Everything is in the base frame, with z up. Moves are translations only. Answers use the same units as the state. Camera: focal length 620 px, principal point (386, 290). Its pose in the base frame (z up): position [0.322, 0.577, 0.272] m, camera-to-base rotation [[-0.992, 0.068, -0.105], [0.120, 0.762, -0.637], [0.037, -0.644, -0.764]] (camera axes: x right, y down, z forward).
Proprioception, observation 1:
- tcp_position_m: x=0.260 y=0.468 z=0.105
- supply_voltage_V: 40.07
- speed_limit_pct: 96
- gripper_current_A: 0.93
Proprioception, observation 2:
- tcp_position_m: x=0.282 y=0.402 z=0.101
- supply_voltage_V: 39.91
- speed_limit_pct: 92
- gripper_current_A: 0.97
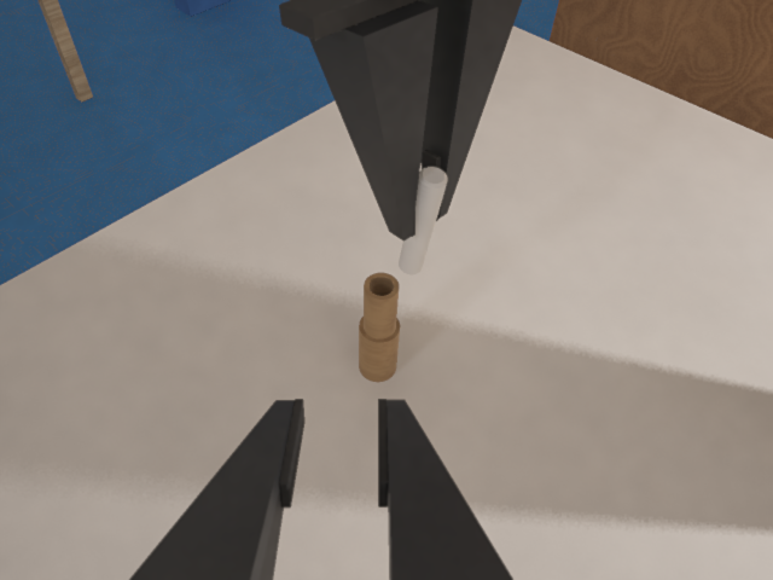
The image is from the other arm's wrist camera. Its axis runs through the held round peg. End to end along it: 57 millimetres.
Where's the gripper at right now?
x=0.282 y=0.402 z=0.101

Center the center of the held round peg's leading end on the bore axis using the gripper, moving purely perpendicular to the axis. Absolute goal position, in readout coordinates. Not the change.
x=0.295 y=0.405 z=0.101
